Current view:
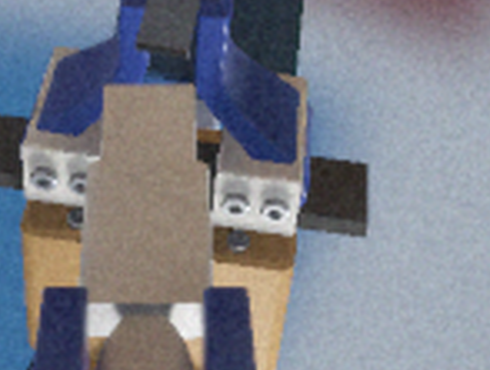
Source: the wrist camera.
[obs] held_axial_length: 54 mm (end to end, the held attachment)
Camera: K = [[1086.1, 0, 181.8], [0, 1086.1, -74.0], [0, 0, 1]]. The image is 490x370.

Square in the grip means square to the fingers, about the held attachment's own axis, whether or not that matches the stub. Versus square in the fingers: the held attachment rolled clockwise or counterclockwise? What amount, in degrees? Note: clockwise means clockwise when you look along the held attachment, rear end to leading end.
0 deg
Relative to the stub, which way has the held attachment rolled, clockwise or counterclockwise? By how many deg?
3 deg counterclockwise
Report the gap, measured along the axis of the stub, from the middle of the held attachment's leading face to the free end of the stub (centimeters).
1.38
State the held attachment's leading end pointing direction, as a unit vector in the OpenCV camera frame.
[-0.01, -0.65, 0.76]
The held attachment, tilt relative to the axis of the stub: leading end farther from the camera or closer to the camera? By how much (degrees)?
14 deg closer
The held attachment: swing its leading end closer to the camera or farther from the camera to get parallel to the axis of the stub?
farther
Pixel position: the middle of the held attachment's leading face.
[149, 97]
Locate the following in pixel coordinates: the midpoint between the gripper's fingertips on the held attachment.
[145, 315]
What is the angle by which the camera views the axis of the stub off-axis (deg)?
33
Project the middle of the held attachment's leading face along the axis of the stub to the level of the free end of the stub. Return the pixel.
[161, 51]
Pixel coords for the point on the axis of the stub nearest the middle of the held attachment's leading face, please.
[149, 97]
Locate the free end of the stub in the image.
[161, 51]
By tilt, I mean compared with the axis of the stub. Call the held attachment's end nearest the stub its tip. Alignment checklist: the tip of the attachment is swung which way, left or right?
left
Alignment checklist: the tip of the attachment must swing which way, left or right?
right
